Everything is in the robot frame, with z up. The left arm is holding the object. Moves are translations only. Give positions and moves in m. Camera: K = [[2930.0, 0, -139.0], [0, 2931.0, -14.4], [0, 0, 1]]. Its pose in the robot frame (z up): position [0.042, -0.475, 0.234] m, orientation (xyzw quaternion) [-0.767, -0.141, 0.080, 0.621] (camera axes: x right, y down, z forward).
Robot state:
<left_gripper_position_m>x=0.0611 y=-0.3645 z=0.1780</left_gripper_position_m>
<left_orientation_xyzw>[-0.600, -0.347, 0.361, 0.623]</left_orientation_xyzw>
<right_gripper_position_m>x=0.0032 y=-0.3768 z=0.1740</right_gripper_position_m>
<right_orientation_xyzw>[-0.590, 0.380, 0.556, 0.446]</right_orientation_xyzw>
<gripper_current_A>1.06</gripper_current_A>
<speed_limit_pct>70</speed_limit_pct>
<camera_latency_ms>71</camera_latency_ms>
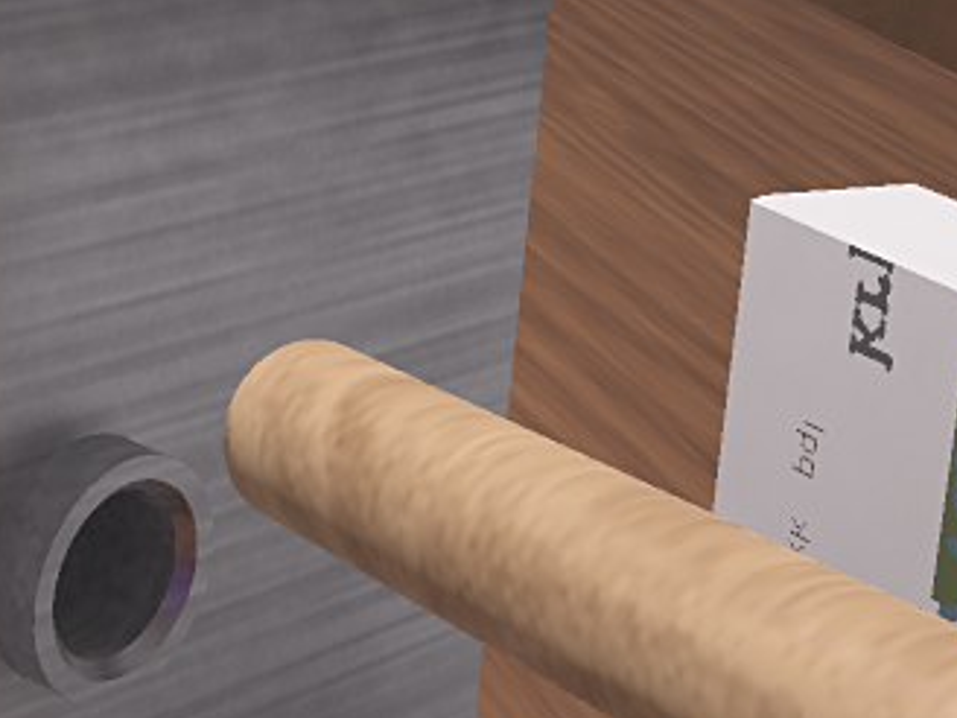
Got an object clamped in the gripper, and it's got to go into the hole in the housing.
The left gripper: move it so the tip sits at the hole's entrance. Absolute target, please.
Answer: x=0.0496 y=-0.3579 z=0.1636

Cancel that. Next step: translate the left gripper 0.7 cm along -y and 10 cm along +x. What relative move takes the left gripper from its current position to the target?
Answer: x=0.1000 y=-0.0070 z=0.0000
